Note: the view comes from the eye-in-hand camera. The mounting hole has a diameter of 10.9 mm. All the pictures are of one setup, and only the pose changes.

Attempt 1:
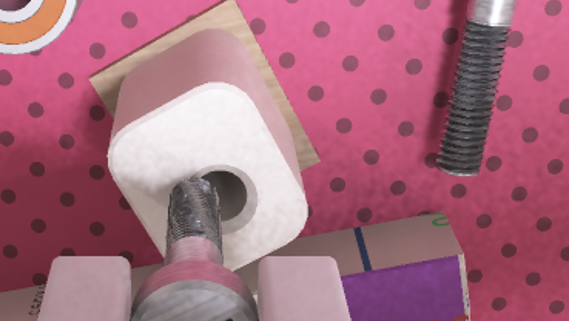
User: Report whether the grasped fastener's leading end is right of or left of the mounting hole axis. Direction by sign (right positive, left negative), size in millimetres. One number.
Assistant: -5

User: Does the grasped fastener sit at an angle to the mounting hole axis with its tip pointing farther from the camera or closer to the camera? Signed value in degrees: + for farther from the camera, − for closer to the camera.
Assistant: 5

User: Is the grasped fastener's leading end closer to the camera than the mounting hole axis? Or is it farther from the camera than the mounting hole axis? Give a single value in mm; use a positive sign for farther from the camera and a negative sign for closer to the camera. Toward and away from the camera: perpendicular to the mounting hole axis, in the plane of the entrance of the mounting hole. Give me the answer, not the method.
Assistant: -1

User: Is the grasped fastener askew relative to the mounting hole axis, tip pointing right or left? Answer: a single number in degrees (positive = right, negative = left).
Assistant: 0

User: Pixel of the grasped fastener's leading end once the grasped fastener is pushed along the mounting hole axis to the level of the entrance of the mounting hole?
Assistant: (193, 196)

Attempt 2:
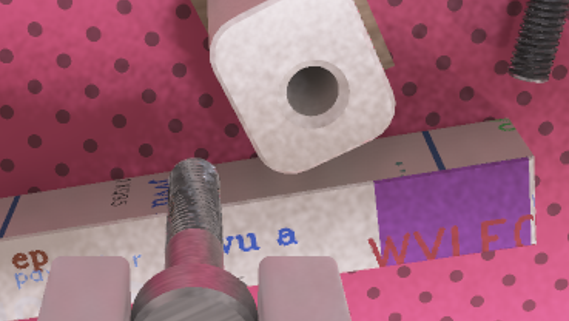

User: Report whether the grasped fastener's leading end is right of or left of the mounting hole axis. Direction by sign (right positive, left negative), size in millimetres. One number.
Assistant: -26

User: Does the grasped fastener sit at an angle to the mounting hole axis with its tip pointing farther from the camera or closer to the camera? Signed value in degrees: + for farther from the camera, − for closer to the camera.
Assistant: 3

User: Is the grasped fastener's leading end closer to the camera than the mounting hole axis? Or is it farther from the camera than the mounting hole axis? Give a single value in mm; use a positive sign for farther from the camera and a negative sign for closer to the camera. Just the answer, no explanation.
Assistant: 4

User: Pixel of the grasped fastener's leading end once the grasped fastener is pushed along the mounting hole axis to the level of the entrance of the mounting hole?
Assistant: (193, 131)

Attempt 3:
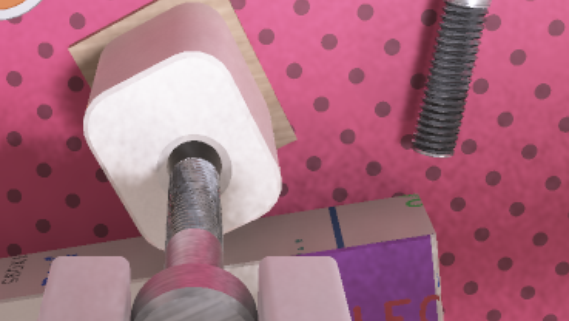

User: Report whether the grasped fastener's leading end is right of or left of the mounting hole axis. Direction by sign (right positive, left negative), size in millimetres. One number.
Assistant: 0

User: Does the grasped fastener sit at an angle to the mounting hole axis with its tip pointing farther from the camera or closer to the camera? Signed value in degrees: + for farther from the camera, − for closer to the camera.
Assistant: 0

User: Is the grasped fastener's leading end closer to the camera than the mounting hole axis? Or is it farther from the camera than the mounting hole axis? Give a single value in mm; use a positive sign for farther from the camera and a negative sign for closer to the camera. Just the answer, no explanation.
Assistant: 0

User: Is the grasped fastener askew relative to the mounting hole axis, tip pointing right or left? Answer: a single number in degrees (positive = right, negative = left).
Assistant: 0

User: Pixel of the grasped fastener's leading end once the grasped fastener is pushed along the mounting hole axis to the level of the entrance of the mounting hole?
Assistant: (194, 170)
